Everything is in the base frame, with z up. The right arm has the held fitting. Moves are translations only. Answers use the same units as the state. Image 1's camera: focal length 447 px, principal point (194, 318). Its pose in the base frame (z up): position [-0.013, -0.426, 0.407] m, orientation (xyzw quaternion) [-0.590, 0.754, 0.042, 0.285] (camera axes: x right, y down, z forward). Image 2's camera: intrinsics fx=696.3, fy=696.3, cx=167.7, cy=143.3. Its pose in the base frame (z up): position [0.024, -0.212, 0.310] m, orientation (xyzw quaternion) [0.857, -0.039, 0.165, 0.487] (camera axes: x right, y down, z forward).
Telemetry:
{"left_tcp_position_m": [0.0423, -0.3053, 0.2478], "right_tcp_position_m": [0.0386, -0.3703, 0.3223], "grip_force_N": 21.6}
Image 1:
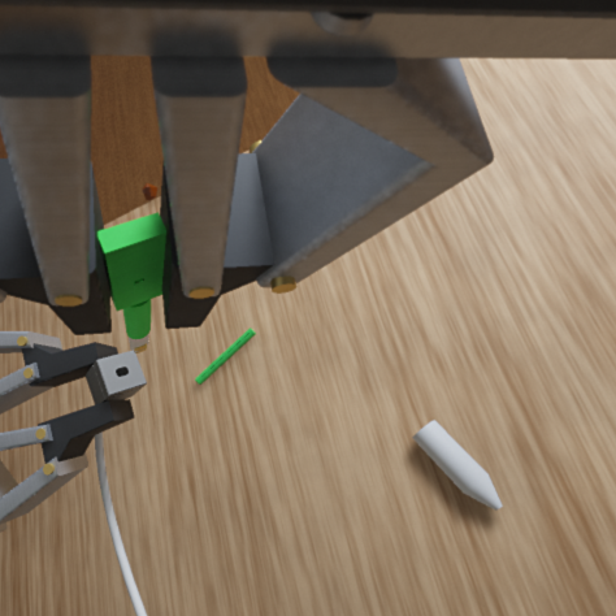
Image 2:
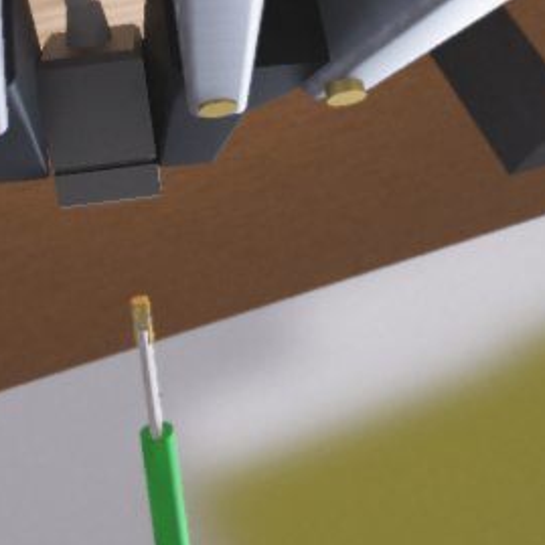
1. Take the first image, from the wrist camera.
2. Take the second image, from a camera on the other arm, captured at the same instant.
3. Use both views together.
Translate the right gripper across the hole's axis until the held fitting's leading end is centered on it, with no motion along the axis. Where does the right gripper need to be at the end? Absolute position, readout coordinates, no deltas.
[0.0375, -0.3705, 0.3220]
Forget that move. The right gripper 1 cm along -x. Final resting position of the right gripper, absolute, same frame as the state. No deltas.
[0.0286, -0.3703, 0.3223]
